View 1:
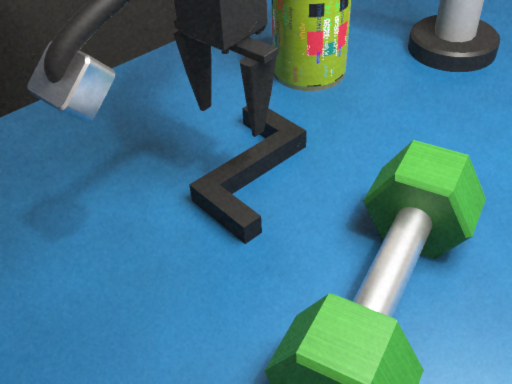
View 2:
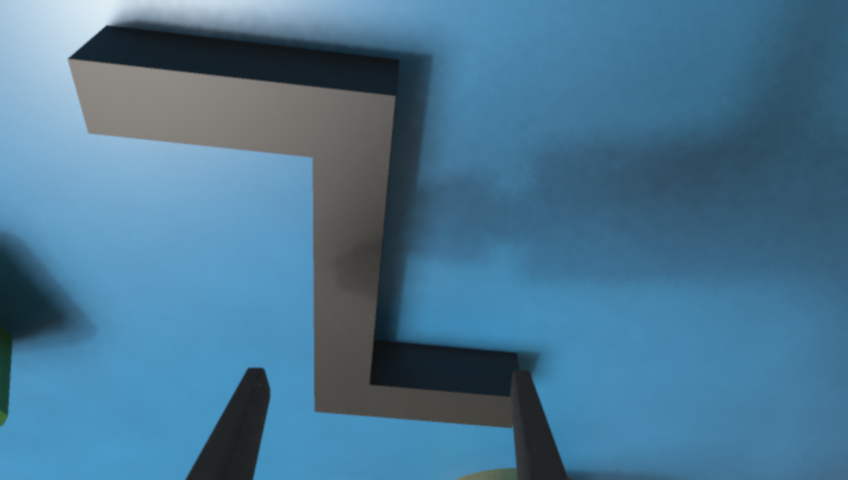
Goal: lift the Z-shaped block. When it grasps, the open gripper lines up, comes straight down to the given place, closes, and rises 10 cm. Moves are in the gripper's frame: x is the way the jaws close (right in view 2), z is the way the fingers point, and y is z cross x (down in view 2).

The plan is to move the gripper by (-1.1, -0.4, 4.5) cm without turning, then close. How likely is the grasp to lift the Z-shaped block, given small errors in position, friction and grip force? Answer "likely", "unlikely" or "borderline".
borderline
